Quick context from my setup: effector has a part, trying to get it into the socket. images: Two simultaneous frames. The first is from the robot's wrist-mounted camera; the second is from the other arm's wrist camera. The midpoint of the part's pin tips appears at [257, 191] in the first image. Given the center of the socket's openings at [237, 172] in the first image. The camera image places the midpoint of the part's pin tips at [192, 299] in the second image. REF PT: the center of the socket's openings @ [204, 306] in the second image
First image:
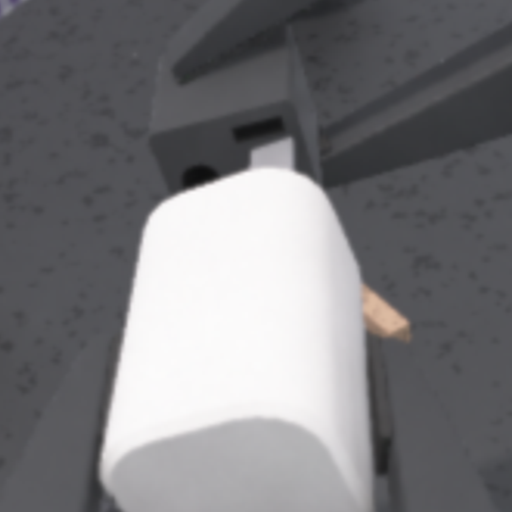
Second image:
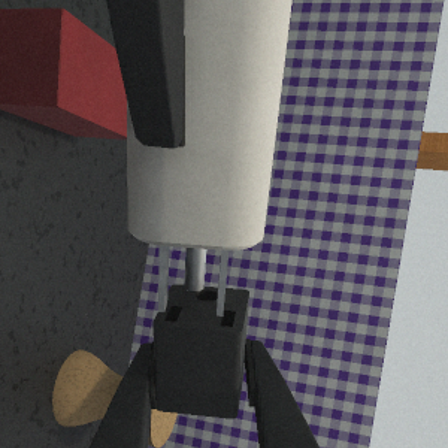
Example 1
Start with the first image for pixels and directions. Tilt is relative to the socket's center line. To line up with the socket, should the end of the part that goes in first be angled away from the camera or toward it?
toward
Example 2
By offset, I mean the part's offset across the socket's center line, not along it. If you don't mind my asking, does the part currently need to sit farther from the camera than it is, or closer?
closer
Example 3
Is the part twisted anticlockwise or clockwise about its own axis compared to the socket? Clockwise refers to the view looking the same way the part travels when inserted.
Anticlockwise
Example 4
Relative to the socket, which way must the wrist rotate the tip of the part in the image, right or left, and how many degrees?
Left, 2 degrees
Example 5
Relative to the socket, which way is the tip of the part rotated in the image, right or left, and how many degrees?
Right, 2 degrees
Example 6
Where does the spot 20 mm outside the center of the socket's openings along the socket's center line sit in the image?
[235, 255]
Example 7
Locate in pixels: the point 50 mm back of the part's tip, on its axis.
[244, 431]
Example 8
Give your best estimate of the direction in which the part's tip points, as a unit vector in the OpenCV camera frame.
[0.05, -0.66, 0.75]
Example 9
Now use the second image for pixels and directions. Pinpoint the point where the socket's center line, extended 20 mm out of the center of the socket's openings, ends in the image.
[205, 224]
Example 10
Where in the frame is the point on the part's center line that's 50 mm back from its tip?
[206, 56]
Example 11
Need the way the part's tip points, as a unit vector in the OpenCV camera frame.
[-0.07, 0.88, 0.48]
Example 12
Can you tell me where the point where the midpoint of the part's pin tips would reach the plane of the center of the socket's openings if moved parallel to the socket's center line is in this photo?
[192, 310]
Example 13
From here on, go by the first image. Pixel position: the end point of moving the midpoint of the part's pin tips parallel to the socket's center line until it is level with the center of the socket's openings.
[257, 180]
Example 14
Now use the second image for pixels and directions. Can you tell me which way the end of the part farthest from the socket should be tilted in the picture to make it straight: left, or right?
Left
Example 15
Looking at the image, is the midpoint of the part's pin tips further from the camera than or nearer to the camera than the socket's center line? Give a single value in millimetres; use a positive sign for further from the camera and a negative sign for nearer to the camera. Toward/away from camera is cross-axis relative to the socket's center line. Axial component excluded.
-2
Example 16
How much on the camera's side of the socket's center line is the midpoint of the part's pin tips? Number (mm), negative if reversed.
2
